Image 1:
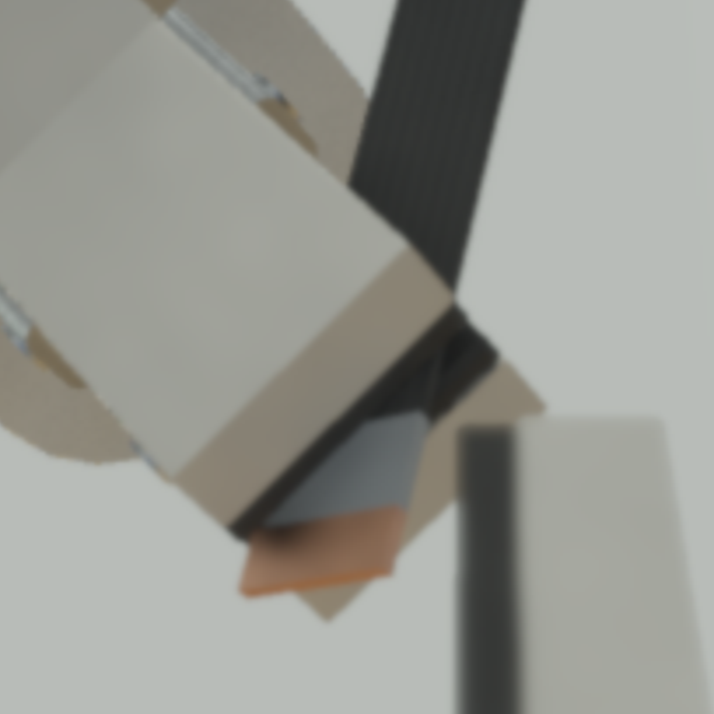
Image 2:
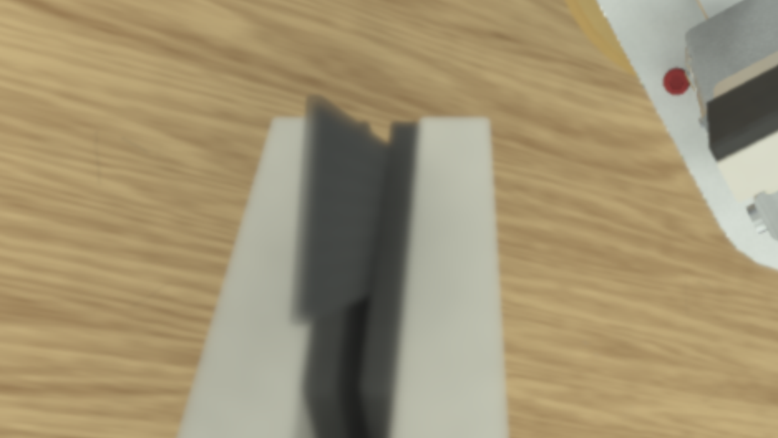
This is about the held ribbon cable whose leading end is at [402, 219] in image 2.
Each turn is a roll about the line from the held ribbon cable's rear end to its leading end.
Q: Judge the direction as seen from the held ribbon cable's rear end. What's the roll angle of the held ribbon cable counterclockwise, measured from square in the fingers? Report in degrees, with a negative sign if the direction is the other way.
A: -4.4
